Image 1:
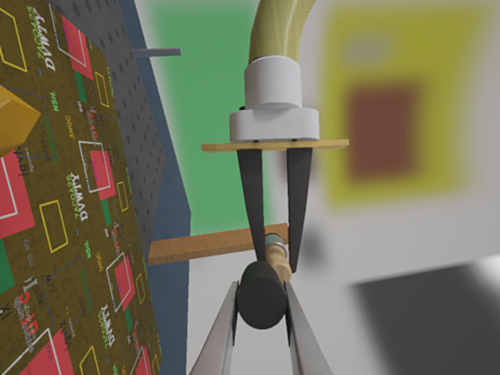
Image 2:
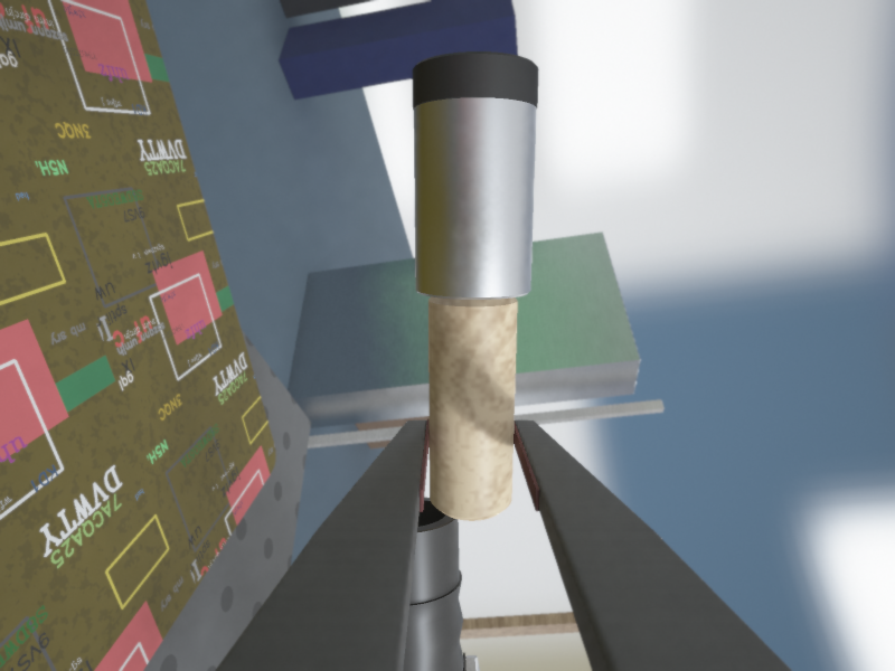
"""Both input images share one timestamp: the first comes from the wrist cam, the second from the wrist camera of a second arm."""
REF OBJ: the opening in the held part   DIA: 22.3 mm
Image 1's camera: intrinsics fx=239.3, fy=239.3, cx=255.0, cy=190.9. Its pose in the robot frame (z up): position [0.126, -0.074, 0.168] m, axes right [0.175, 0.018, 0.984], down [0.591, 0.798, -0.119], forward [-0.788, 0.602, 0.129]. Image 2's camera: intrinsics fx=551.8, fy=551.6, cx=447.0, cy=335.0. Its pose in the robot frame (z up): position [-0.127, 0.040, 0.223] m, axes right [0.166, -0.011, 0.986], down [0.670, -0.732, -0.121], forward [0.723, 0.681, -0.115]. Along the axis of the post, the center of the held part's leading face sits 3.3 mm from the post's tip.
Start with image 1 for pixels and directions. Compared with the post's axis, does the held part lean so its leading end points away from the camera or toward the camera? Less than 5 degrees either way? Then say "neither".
Away

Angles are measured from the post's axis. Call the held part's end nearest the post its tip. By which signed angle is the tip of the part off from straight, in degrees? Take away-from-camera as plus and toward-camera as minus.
+11°

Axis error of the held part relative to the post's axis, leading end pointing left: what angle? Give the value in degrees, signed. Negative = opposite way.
2

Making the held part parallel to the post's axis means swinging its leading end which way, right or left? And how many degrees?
Right, 2 degrees

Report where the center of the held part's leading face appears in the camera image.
(259, 277)

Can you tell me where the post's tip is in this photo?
(279, 275)

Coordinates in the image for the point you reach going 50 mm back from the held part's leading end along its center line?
(261, 293)

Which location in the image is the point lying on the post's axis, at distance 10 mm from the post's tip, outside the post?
(280, 279)

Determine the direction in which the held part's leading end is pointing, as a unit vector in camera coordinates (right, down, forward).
[-0.01, 0.15, 0.99]

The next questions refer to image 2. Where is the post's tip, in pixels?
(470, 502)

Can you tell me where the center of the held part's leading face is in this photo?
(405, 512)

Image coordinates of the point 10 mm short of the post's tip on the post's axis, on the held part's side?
(470, 536)

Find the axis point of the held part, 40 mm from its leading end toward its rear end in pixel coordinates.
(409, 659)

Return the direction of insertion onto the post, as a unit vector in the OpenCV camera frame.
[0.00, -0.98, -0.21]

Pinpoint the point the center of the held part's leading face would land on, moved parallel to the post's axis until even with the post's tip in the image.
(405, 501)

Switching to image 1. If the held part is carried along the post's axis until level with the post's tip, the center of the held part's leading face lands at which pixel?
(259, 276)
